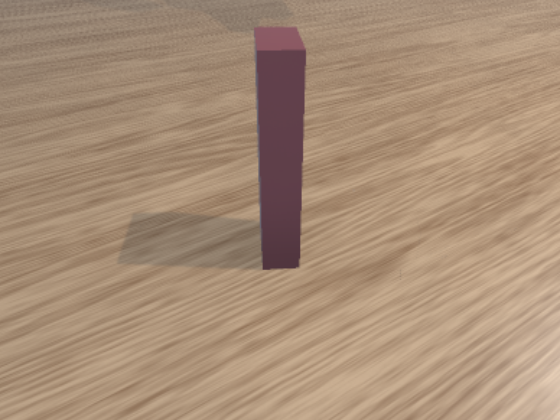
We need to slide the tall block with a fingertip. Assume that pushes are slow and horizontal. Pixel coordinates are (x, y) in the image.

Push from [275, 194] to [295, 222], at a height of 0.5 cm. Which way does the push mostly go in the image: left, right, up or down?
down

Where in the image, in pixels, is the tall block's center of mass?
[278, 155]

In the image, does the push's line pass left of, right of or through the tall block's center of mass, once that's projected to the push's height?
Right of it

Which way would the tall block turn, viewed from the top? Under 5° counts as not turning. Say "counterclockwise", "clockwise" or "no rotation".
clockwise
